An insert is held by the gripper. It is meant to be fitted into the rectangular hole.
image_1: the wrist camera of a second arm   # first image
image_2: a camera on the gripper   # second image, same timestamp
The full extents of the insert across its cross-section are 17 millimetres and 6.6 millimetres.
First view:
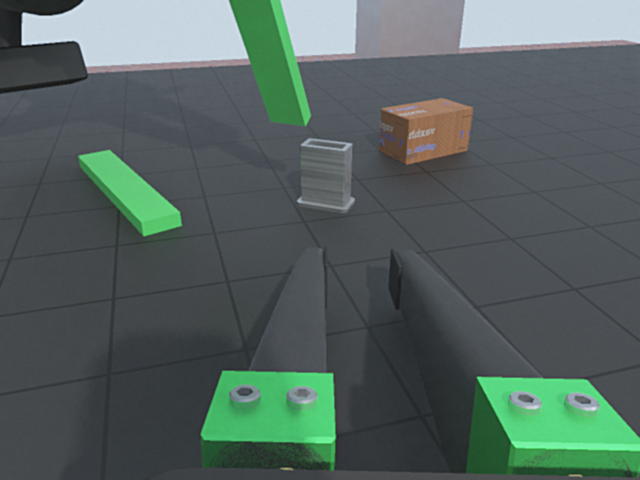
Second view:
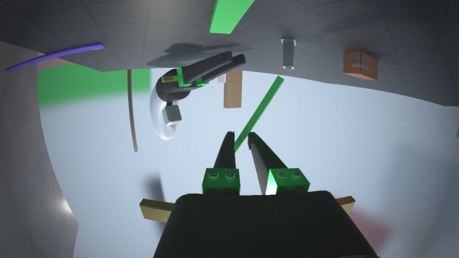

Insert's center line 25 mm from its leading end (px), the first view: (276, 73)
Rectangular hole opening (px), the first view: (326, 144)
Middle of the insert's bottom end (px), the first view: (290, 118)
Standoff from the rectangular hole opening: 11.8 mm
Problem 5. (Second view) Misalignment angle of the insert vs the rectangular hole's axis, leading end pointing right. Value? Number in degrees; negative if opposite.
+29
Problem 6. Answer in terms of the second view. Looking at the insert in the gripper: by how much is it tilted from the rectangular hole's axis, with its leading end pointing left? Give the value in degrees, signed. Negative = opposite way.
-29
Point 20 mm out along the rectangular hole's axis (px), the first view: (326, 100)
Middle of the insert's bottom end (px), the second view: (281, 77)
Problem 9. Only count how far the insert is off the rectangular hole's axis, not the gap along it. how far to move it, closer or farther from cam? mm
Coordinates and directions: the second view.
farther, 14.6 mm
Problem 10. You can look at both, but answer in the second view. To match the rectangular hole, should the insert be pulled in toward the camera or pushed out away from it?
Pushed out
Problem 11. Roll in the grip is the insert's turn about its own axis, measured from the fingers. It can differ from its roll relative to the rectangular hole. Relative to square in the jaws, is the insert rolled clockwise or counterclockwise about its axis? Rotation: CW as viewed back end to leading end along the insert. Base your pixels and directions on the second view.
Counterclockwise
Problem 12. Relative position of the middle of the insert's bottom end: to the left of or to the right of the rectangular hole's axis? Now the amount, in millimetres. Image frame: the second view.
6.6 mm left
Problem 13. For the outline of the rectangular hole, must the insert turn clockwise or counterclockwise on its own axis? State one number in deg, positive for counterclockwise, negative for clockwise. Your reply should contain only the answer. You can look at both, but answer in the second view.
+2
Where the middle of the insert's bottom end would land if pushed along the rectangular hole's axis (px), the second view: (282, 65)
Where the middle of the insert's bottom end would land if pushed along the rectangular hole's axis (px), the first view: (291, 144)
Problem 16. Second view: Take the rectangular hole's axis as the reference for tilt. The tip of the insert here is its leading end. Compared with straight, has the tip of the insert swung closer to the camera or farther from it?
closer
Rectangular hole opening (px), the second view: (288, 67)
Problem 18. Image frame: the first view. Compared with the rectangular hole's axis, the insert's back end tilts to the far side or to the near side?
Near side
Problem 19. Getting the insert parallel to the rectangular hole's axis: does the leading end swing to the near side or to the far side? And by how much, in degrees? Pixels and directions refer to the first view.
27° to the near side
